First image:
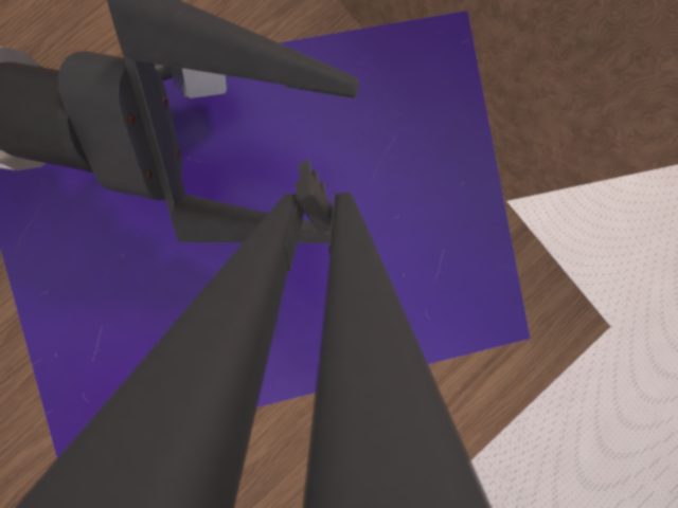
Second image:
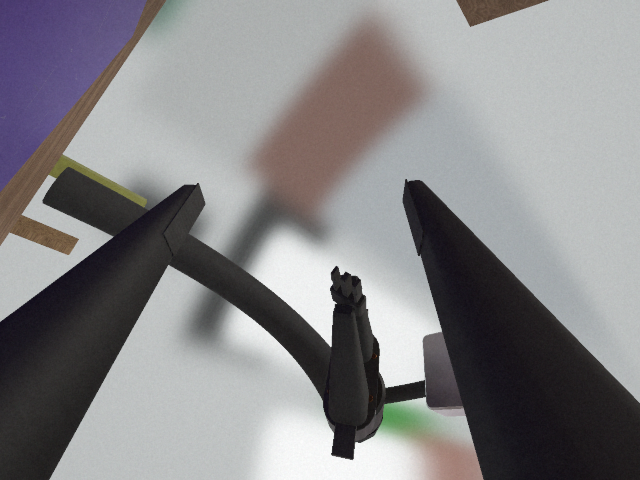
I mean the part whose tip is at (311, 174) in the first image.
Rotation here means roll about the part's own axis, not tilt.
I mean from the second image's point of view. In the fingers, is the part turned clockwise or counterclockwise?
Clockwise
